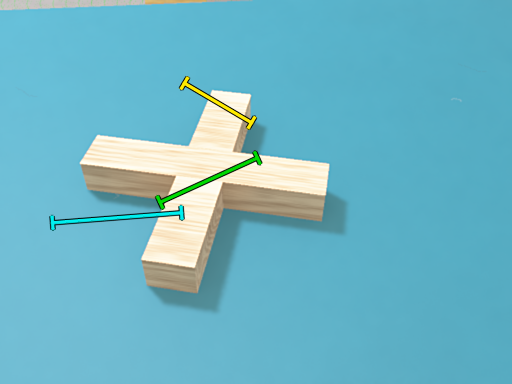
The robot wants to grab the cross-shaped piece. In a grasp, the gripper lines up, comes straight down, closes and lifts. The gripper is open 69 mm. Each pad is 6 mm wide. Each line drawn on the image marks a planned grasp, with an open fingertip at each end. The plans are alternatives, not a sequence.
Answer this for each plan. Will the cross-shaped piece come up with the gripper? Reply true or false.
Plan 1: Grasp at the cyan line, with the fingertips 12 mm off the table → false
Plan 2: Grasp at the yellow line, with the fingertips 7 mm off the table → false
